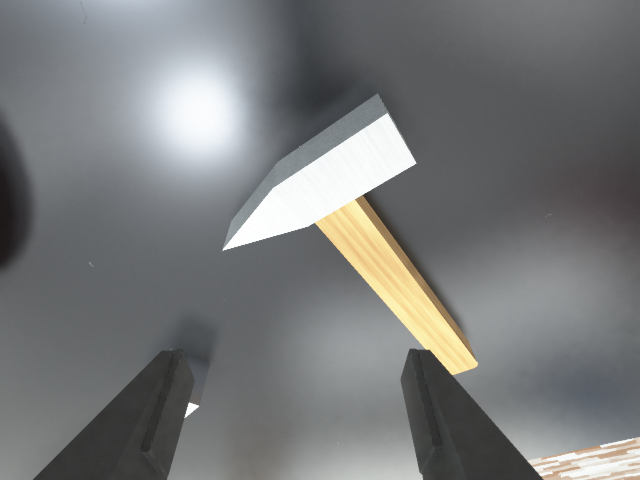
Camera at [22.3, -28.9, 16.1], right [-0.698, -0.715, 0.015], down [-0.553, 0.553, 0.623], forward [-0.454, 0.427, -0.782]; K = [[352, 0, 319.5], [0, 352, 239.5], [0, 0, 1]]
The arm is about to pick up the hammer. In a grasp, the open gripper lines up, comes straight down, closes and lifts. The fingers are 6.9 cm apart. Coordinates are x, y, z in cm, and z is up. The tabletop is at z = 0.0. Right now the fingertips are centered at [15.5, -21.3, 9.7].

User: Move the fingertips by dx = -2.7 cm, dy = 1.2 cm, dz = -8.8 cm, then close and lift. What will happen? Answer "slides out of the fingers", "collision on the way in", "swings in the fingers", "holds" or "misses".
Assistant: collision on the way in
